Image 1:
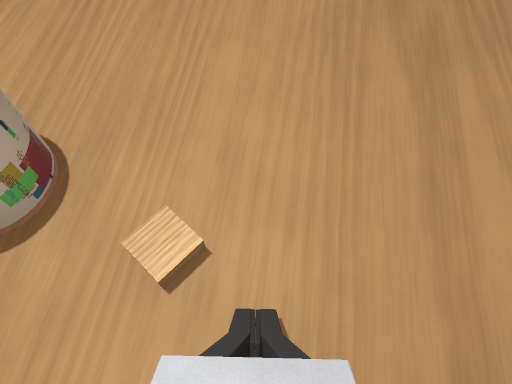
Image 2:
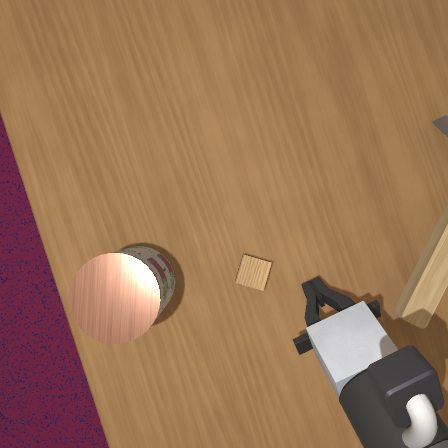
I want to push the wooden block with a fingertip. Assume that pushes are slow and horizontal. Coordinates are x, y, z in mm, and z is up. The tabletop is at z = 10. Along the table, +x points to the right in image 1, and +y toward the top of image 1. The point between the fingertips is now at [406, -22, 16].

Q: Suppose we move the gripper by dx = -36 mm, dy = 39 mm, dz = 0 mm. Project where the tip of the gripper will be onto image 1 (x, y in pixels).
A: [188, 249]

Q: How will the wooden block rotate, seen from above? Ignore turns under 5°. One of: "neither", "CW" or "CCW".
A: CCW

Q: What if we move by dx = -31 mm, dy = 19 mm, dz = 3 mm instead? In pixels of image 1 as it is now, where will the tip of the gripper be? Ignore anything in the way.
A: [194, 283]
